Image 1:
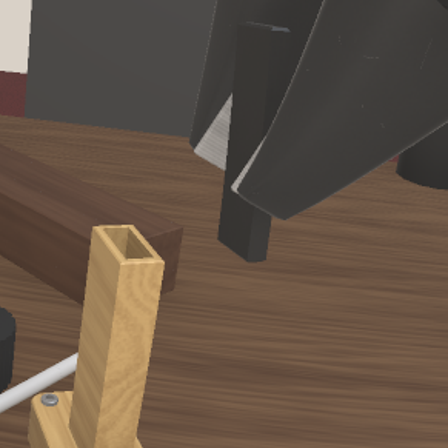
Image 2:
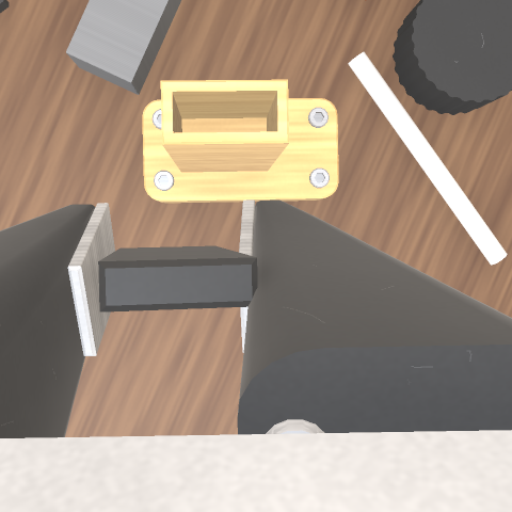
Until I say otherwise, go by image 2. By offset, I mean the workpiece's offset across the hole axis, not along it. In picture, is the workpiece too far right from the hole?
No
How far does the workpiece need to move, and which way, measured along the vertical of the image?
28 mm toward the top
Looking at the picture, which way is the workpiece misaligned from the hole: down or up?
Down
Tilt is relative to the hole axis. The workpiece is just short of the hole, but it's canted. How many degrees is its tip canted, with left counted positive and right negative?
+5°
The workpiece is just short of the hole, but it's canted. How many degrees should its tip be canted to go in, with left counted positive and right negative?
-5°
